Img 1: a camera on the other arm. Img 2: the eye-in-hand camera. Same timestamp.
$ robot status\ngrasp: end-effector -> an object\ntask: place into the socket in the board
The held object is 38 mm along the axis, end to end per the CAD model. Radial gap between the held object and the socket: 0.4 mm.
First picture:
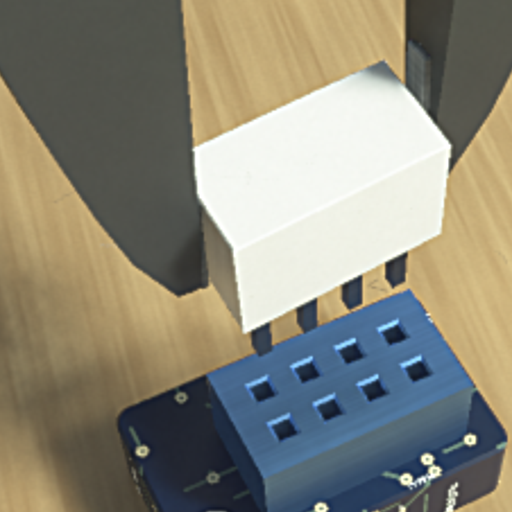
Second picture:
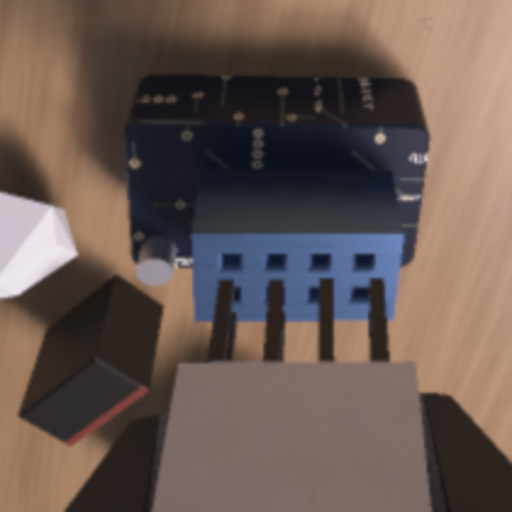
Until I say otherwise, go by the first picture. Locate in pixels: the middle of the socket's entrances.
(340, 379)
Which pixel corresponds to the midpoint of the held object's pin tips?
(316, 294)
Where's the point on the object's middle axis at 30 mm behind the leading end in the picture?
(312, 186)
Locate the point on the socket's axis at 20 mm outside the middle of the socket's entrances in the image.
(340, 309)
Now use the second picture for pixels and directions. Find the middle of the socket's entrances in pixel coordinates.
(296, 279)
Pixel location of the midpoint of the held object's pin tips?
(302, 299)
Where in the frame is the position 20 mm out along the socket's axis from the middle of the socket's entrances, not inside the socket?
(297, 381)
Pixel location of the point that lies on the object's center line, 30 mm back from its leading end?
(294, 507)
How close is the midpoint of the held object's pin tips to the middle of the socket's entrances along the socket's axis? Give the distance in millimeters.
12.4 mm
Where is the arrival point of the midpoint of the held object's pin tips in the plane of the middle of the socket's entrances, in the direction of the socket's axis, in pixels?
(301, 241)
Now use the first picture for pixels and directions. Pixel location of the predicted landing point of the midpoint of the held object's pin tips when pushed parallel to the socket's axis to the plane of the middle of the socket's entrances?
(317, 337)
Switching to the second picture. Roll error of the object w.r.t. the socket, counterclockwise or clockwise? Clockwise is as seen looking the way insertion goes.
Counterclockwise
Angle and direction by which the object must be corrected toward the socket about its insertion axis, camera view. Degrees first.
4° clockwise
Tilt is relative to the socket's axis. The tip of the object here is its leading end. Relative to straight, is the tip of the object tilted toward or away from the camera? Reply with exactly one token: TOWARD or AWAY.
TOWARD
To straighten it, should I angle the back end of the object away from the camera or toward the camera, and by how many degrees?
Toward the camera, 4 degrees
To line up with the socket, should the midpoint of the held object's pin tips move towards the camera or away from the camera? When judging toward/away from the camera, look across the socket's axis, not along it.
Away
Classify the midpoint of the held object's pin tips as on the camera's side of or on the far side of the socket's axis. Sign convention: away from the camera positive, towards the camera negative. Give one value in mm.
-8.9
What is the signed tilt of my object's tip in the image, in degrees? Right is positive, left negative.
3°
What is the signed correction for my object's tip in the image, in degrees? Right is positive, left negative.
-3°
